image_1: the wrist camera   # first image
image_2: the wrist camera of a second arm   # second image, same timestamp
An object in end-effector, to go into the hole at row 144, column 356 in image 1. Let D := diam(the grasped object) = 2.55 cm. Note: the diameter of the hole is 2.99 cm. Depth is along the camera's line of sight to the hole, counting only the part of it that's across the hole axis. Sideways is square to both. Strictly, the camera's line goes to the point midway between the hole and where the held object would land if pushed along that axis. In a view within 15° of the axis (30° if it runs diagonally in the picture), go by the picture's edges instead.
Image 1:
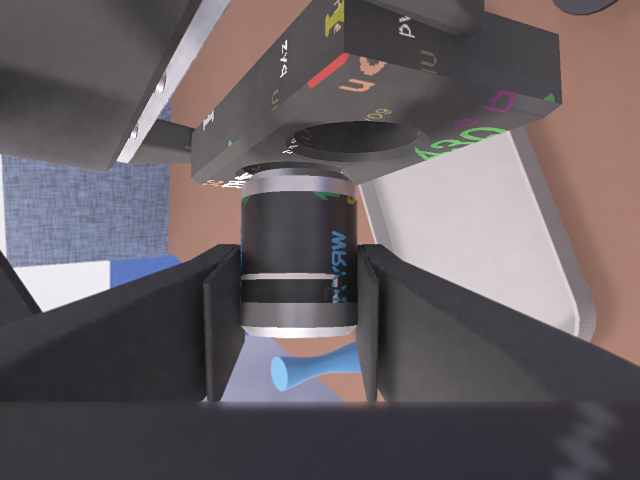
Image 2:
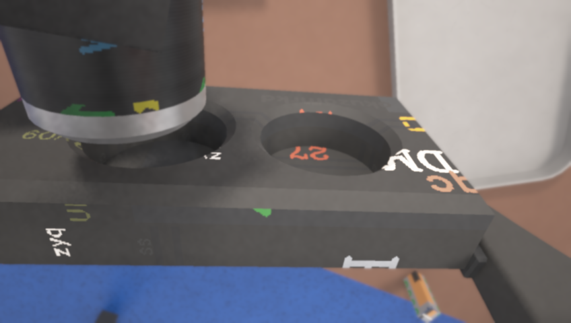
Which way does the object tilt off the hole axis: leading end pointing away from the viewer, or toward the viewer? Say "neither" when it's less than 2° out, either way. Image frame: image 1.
neither
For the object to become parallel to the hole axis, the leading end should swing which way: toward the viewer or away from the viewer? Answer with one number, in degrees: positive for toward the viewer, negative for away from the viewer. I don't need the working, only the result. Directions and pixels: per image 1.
-0.4
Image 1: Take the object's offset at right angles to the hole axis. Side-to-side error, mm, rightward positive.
-13 mm
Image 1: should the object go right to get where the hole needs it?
yes
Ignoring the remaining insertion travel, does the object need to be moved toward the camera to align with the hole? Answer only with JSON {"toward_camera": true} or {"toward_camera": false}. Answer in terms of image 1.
{"toward_camera": false}
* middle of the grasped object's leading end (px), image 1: (299, 179)
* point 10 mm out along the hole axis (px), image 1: (357, 185)
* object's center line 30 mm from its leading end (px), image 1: (299, 314)
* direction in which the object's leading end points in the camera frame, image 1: [0.00, -0.99, 0.10]
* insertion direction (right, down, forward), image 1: [0.00, -0.99, 0.11]
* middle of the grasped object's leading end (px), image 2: (126, 110)
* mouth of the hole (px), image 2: (157, 123)
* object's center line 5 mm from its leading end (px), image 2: (120, 81)
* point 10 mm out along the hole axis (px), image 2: (151, 79)
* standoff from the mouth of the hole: 10 mm
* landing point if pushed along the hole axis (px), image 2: (135, 161)
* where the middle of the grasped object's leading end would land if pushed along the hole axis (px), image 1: (299, 135)
